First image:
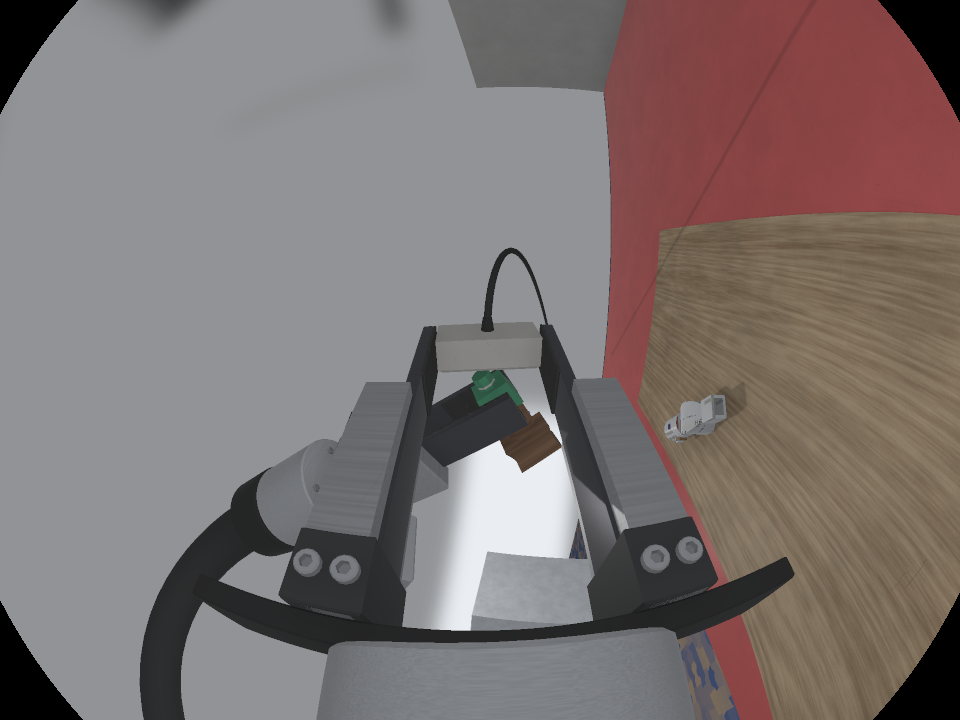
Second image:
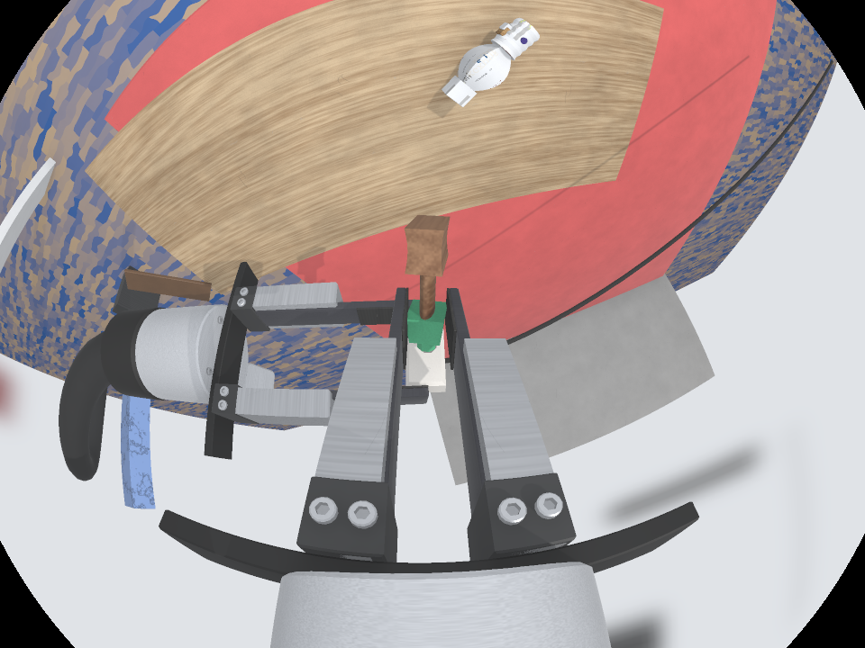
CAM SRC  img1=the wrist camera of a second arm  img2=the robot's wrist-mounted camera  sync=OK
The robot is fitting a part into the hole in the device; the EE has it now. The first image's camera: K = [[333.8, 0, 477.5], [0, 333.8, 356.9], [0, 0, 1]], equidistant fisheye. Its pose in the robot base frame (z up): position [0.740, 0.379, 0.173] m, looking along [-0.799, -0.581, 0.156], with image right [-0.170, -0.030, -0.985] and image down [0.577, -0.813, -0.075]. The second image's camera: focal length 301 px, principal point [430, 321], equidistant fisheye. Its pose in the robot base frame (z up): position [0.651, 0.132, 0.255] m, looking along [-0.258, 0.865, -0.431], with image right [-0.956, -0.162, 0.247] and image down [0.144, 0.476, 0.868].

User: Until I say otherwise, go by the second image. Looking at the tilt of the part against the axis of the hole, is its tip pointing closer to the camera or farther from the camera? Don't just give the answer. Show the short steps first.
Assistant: Tip at [426, 346]
50 mm back along its center line: [428, 256]
If it were straight, that would be at [422, 295]
The difference has a component of 48.6 px farther from the camera
At about 1.91 px/mm, that's 48.6 / 1.91 = 25.4 mm
Its tail end leans asin(25.4 / 50) = 31° that way, so its tip points closer to the camera
=> closer
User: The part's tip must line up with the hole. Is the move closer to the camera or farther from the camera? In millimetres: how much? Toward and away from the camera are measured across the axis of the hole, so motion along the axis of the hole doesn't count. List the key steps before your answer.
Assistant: The second image: tip at [426, 346], hole at [427, 344]
The first image: tip at [479, 374], hole at [487, 360]
Let g be the gap along the axis, d the offset away from the second image's camera, and s the offset to the right in the second image
s ≈ -0.7 mm
In the second image it looks -1.0 mm out along the axis: 0.4 g + 0.92 d = -1.0
In the first image it looks 6.7 mm out along the axis: 0.9 g - 0.01 d - 0.43 s = 6.7
Solving: g = 7.1 mm, d = -4.2 mm
=> 4.2 mm farther
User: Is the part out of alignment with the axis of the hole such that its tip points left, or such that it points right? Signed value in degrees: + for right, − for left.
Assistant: -4
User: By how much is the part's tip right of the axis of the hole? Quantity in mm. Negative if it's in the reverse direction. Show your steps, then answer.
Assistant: Tip at [426, 346], hole at [427, 344]
Gap along the axis ≈ 7.0 mm
Pushed straight in, it lands at [427, 351]
Its miss has a component of 1.2 px left
Scale that way ≈ 1.8 px/mm
Offset = 1.2 / 1.8 = 0.7 mm
=> -0.7
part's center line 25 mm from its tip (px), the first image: [504, 407]
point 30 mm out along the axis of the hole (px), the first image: [488, 411]
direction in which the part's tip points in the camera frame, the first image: [-0.53, -0.73, -0.43]
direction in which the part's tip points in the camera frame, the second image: [-0.02, 0.85, 0.52]
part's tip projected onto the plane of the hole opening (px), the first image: [479, 361]
